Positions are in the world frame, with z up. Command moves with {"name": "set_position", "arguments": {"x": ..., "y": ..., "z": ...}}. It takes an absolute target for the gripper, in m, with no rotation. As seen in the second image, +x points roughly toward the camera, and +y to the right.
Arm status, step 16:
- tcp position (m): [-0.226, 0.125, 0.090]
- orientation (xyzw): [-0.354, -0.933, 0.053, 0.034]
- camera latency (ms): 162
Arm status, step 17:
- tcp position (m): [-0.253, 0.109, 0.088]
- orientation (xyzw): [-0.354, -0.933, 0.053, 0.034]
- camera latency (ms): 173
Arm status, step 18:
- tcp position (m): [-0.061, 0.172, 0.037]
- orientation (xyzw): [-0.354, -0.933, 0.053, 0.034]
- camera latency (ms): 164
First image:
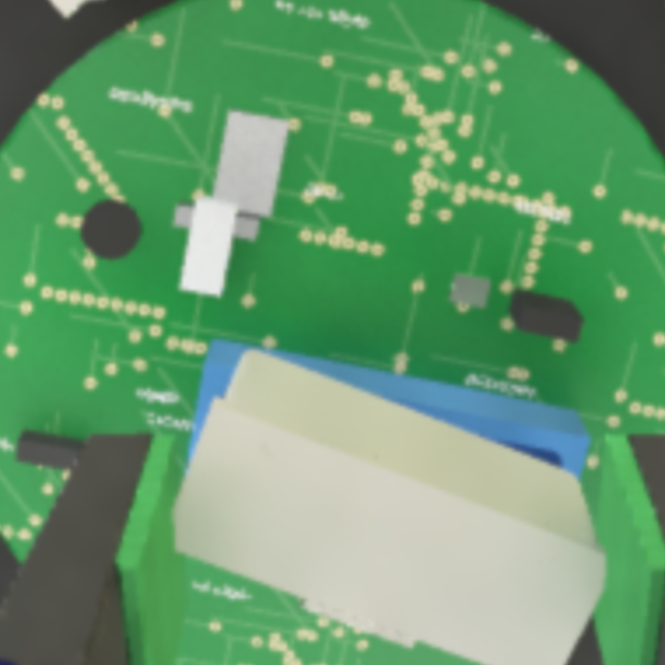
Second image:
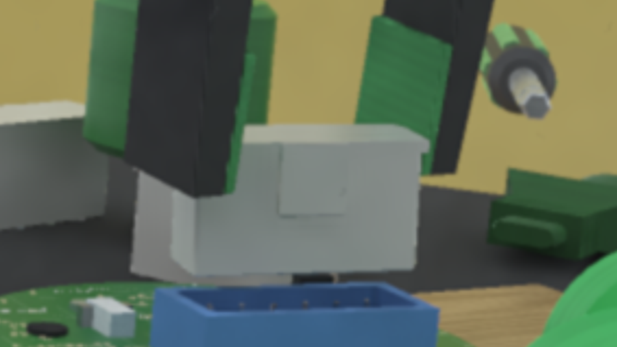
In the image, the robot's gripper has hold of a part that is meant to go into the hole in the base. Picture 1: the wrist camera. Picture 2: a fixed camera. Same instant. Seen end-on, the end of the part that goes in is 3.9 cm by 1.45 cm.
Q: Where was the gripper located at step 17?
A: [-0.253, 0.109, 0.088]

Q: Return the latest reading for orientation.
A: [-0.354, -0.933, 0.053, 0.034]

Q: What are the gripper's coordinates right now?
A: [-0.061, 0.172, 0.037]
